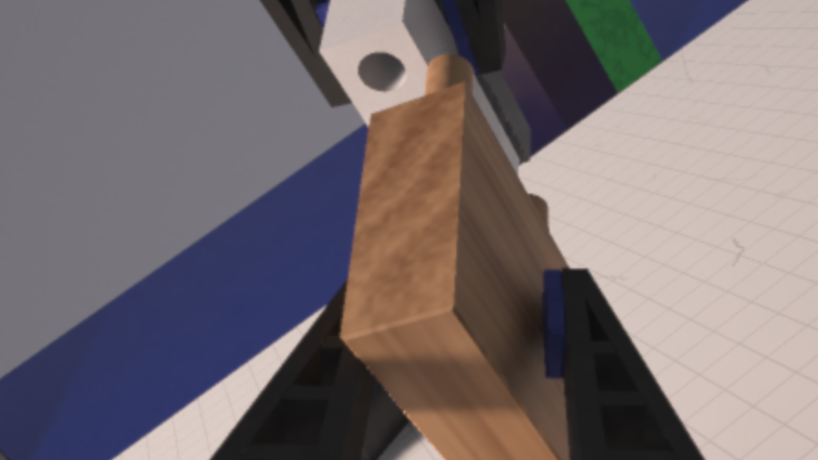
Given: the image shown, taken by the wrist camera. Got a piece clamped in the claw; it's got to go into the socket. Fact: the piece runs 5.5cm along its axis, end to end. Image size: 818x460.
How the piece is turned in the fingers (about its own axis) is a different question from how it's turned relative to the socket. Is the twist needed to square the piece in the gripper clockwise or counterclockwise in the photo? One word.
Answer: clockwise
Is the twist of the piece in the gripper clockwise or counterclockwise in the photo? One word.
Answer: counterclockwise
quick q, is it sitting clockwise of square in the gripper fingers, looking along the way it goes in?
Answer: no
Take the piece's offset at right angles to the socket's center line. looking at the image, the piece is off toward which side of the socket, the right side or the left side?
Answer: the right side
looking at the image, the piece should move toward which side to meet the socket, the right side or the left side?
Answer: the left side
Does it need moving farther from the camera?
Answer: Yes.
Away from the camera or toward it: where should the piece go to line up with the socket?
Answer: Away from it
